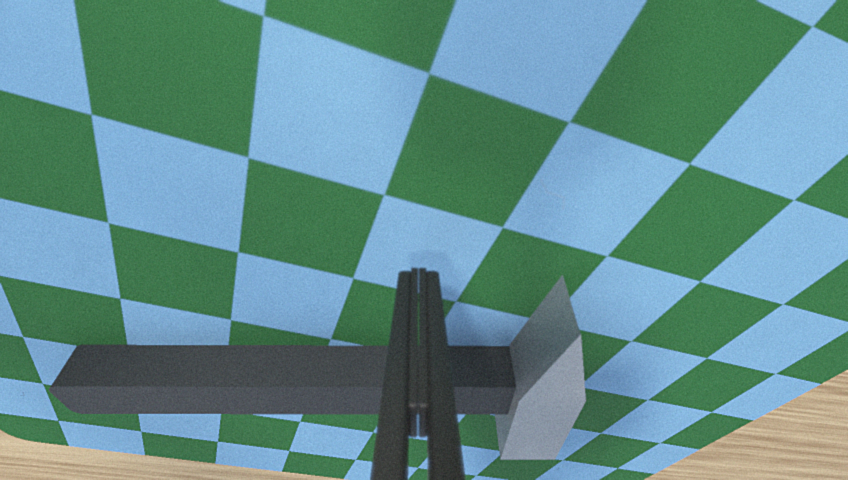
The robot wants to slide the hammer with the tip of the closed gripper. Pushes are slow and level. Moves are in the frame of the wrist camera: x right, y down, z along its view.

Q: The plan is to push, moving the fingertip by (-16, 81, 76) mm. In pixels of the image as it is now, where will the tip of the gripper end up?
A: (383, 452)

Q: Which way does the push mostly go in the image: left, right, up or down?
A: down

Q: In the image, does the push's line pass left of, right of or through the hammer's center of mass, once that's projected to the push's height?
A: Left of it

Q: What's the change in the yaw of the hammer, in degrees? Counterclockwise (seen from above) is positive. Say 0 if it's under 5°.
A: 55
